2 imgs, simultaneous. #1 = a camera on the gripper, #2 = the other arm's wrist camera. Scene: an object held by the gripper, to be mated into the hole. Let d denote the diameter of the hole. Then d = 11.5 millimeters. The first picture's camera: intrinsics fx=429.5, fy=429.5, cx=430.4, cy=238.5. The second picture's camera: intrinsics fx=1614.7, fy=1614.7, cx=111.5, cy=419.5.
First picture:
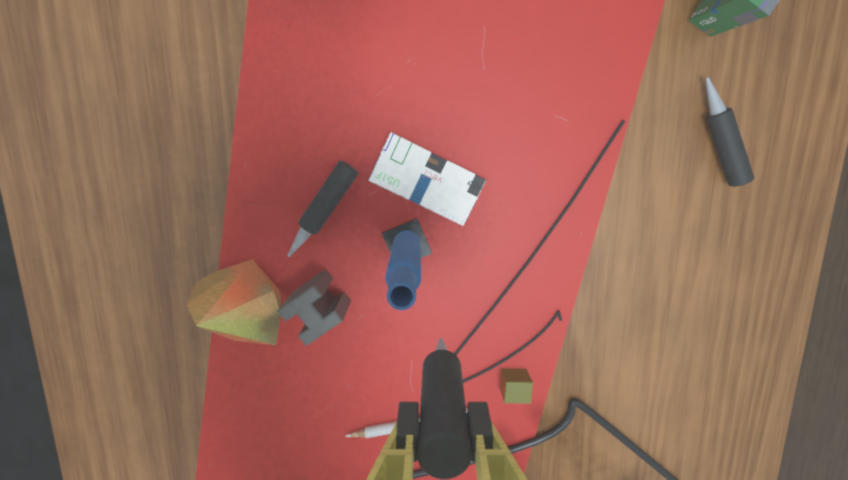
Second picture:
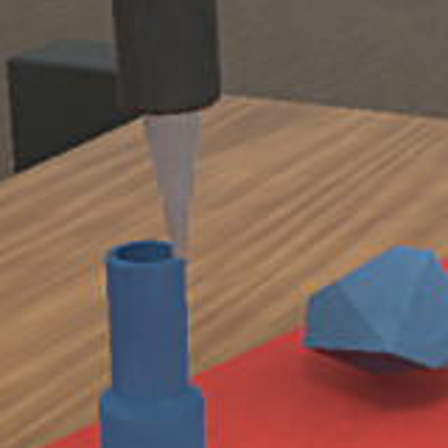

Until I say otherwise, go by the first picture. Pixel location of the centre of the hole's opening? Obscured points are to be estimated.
(401,296)
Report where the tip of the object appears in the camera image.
(441,339)
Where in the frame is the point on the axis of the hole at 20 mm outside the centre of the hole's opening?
(399,311)
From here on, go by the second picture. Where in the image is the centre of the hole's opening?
(145,252)
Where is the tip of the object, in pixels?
(179,257)
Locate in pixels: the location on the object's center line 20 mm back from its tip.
(172,142)
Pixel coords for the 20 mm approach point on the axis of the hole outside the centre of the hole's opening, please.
(141,149)
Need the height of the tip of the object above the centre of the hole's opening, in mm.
8.7
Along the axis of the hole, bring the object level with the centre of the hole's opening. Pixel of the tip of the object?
(181,304)
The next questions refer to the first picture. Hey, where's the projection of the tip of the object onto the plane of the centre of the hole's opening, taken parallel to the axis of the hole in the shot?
(440,332)
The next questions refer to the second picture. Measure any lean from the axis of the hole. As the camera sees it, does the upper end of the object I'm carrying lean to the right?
No
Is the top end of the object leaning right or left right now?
Left
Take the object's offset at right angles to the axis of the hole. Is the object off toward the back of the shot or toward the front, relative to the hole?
Toward the front
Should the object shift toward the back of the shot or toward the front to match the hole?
Toward the back
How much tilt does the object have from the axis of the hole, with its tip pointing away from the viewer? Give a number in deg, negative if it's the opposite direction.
-2
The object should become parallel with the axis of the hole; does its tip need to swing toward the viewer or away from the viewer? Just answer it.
Away
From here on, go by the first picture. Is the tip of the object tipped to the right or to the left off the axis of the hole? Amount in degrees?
2° right
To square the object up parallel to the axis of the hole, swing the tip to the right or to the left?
Left
